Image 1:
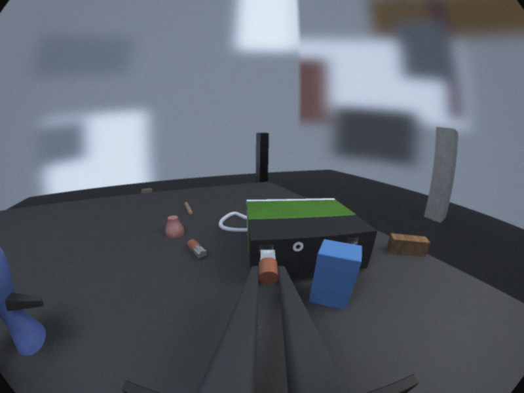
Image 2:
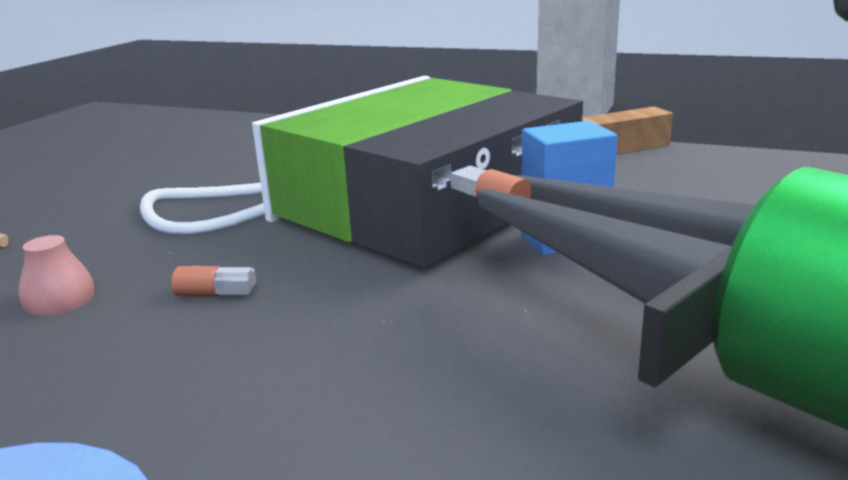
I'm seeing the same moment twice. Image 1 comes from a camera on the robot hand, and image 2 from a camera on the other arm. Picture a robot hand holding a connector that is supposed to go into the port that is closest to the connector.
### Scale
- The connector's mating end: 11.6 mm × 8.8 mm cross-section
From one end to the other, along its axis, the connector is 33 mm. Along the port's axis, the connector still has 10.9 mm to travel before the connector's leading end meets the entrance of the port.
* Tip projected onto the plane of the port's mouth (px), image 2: (441, 171)

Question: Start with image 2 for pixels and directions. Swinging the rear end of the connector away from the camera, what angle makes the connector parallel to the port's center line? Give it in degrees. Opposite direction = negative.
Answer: 5

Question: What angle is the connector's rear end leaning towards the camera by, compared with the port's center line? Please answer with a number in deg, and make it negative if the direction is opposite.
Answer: 5
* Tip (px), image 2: (460, 176)
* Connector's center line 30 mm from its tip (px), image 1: (268, 275)
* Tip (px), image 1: (267, 253)
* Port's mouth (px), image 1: (266, 248)

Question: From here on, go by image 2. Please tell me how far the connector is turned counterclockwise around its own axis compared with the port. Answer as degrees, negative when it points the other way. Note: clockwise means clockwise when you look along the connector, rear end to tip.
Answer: 1

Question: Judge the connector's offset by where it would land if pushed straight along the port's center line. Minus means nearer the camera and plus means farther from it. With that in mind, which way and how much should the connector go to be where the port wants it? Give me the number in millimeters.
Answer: +1 mm

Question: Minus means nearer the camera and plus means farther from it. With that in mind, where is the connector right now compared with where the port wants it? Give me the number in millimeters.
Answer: -1 mm

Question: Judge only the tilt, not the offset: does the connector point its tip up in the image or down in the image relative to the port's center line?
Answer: Up

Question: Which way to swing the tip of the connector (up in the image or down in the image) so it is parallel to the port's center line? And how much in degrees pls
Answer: Down, 3 degrees
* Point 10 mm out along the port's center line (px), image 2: (459, 180)
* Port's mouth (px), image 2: (441, 175)
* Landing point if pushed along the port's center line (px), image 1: (266, 246)
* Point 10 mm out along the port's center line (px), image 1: (267, 254)
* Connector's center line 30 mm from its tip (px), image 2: (513, 193)
